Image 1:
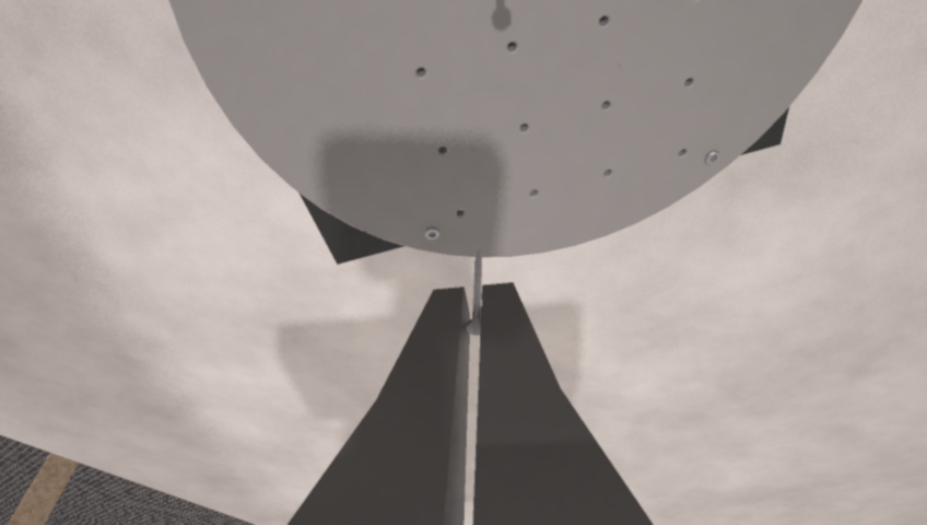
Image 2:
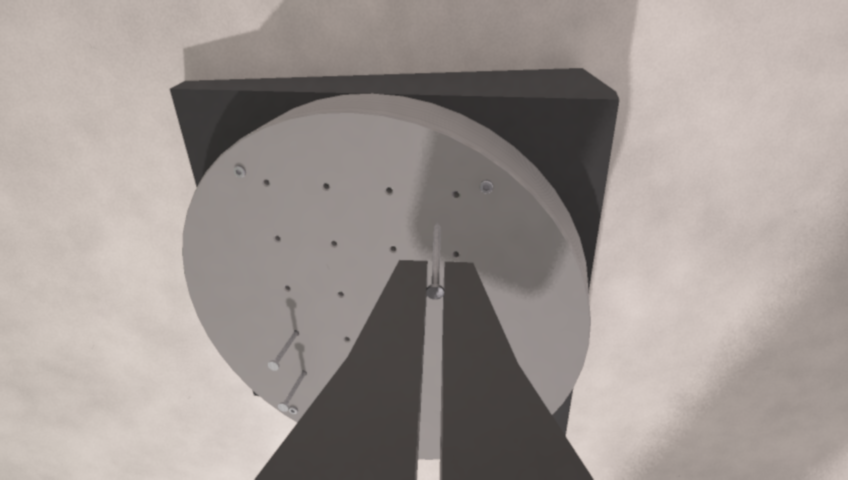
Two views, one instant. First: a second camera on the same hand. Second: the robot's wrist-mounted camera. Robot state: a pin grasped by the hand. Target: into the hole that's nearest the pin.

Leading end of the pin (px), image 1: [478, 250]
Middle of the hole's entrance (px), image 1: [460, 213]
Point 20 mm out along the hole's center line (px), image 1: [473, 263]
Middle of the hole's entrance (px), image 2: [455, 195]
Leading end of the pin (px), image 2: [437, 222]
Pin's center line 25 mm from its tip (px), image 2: [435, 284]
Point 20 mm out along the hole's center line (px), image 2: [442, 226]
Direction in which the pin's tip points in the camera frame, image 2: [0.04, -0.62, 0.79]
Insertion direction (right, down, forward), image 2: [0.22, -0.49, 0.84]
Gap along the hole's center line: 16.6 mm
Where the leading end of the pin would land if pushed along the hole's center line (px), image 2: [448, 197]
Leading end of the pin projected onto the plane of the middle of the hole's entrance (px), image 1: [467, 209]
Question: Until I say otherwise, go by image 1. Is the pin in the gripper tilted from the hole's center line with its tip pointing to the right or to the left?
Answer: Right
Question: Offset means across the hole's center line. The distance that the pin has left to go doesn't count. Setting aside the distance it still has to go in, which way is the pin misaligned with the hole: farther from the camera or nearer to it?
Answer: Nearer
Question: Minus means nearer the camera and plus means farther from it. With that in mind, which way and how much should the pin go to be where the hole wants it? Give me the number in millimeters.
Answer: +0.7 mm
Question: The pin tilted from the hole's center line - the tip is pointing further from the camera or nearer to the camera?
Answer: Further
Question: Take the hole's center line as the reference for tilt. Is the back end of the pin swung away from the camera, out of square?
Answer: No
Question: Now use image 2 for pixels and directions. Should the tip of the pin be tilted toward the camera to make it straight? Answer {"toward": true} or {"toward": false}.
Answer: {"toward": false}
